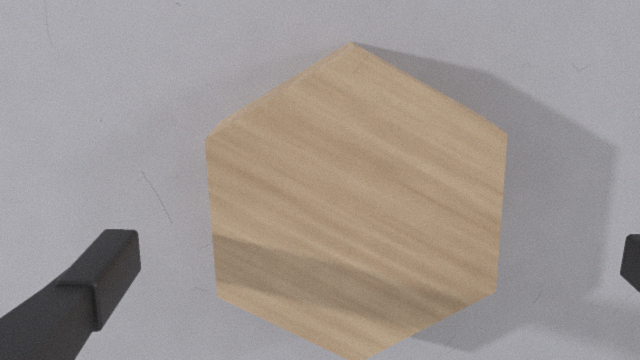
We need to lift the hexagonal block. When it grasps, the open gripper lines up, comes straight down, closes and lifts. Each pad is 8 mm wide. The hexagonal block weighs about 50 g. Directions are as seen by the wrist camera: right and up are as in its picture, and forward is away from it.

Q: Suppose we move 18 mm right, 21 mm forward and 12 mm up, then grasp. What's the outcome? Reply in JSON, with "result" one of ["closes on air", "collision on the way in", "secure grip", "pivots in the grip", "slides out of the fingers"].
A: {"result": "collision on the way in"}

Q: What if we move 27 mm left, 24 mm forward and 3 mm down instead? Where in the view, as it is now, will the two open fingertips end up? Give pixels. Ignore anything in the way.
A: (67, 252) and (475, 256)
